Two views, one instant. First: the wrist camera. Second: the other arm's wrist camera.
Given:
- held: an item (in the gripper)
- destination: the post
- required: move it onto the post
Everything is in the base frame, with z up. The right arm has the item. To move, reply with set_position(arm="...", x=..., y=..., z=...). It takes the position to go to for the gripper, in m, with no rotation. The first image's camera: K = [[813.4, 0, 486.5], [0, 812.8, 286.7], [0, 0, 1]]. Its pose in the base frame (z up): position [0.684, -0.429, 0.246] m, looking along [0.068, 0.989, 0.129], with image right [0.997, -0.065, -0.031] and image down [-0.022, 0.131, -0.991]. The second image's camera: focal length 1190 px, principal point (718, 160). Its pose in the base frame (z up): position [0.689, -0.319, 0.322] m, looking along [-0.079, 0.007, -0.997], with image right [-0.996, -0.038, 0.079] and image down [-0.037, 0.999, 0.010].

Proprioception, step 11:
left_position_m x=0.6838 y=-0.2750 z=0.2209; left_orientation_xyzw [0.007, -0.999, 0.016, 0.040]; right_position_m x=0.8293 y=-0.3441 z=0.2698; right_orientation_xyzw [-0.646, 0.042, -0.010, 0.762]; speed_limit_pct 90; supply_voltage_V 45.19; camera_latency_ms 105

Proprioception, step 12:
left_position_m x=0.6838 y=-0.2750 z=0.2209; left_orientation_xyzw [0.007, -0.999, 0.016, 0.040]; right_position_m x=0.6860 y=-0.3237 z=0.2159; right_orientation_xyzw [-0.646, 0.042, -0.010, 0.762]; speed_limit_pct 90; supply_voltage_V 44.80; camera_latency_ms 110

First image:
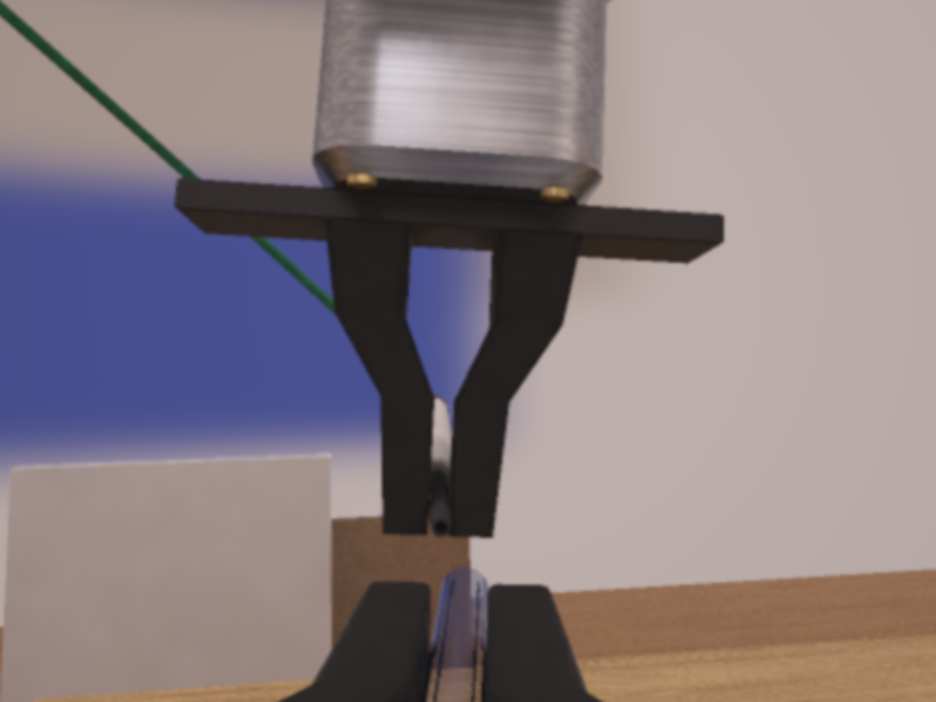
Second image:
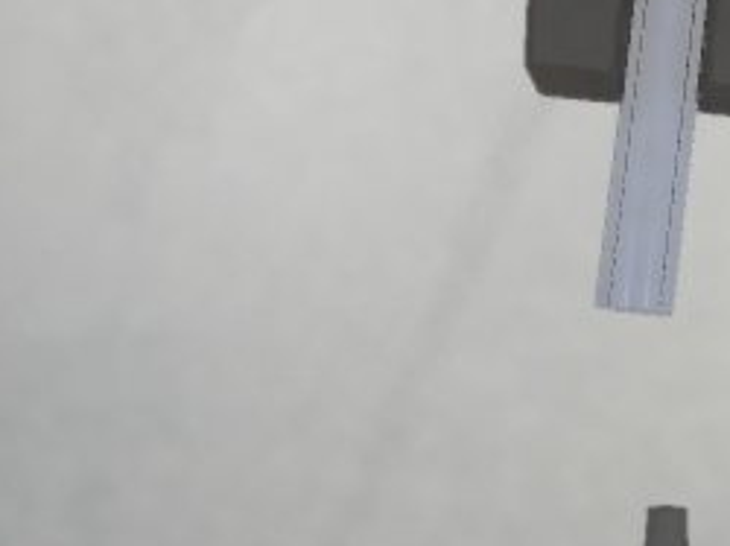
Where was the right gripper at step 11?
x=0.8293 y=-0.3441 z=0.2698

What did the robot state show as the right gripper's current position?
x=0.6860 y=-0.3237 z=0.2159

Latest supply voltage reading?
44.80 V
